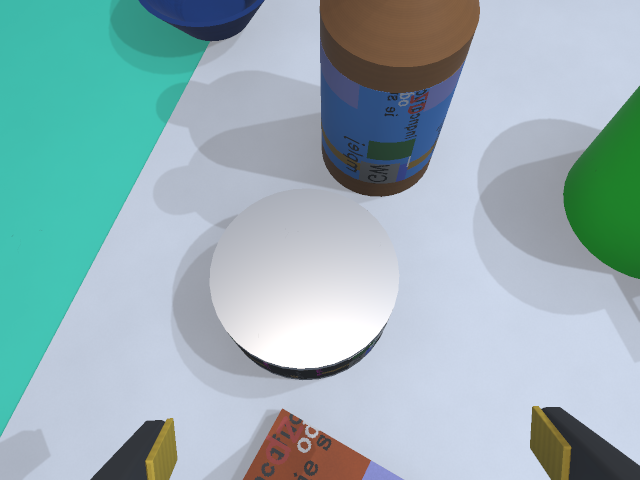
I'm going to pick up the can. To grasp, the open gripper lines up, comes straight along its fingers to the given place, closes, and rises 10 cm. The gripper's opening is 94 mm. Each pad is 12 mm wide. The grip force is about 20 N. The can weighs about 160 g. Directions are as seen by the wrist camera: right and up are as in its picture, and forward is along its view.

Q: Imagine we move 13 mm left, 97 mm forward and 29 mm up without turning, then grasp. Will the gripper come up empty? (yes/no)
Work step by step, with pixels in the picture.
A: Open fingertips: [206, 293] and [414, 286]
Their height above the table: 31 mm
Way in: clear.
The fingers overlap it by 9 mm from their tips.
Width at the pads: 84 mm
Once gripped, the pads press on it head-on.
Weight: about 160 g
Center of mass: [305, 284]
The pads can hold that.
Answer: no
